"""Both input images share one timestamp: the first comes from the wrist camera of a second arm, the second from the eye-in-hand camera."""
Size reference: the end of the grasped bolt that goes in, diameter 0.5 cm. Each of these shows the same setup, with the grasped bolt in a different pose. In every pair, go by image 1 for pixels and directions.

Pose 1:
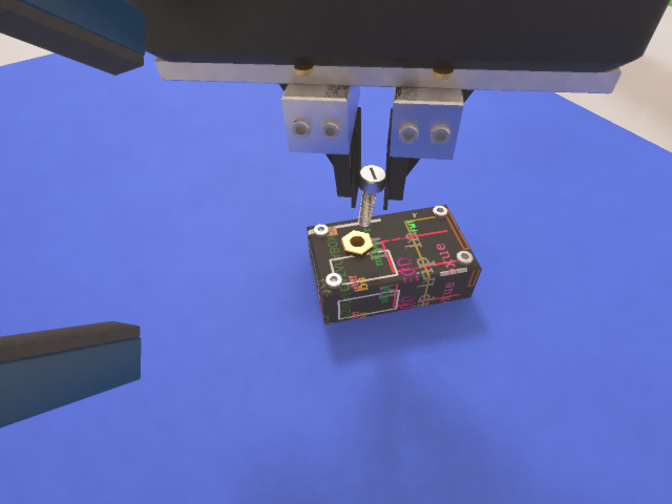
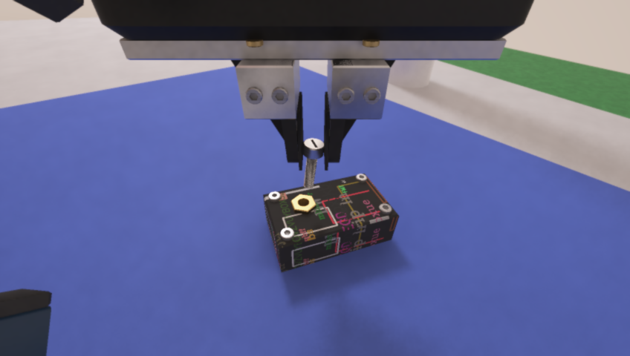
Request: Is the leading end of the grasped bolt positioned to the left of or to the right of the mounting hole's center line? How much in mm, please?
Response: 2.4 mm right

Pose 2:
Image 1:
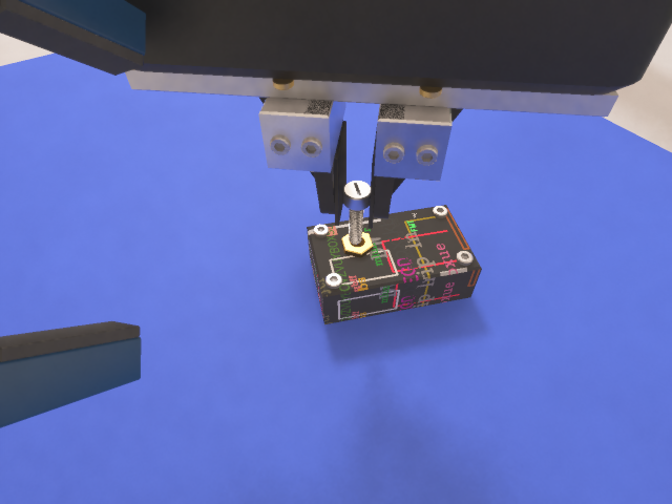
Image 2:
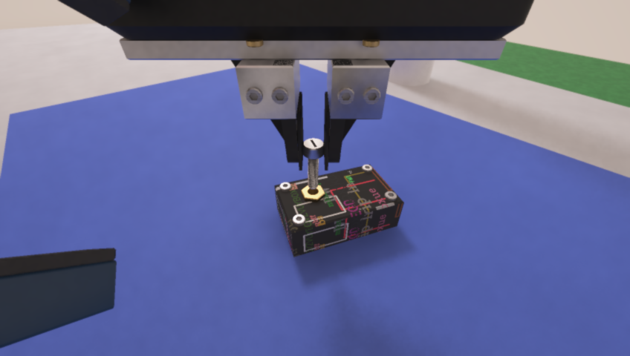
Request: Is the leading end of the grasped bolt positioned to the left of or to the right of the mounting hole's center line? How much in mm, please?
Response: 0.9 mm left
